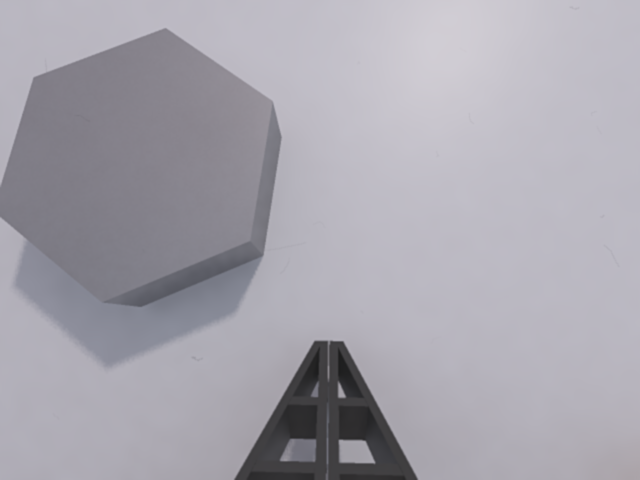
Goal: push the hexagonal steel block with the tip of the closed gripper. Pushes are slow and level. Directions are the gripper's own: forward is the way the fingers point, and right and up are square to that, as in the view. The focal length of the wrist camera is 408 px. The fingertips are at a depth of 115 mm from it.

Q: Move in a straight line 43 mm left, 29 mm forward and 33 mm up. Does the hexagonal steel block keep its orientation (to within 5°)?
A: Yes.
